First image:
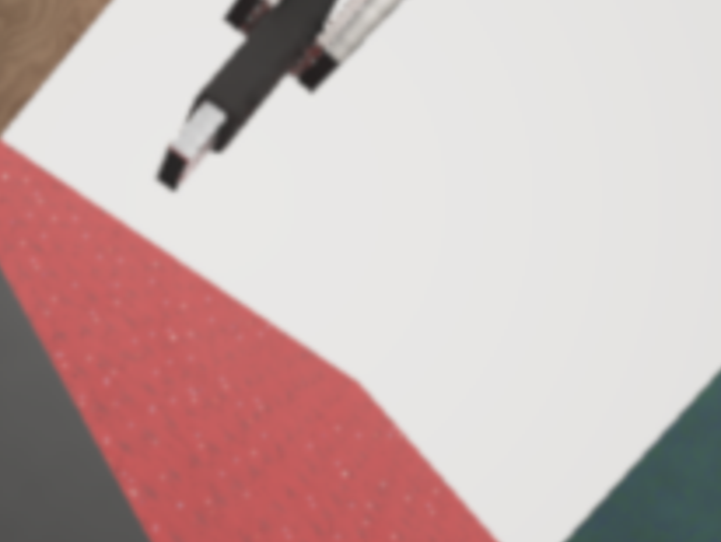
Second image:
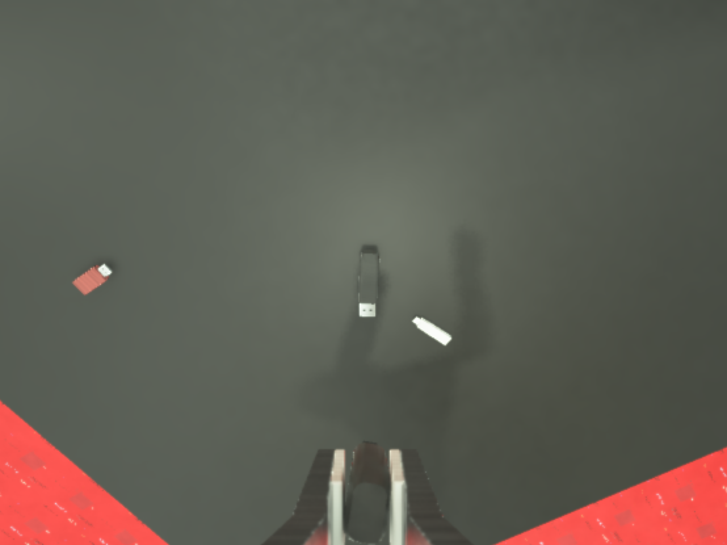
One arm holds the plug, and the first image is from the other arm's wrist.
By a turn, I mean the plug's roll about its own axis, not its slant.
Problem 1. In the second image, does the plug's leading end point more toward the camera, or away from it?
away
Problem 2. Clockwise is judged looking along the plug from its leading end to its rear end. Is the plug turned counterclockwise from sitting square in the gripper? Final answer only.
yes
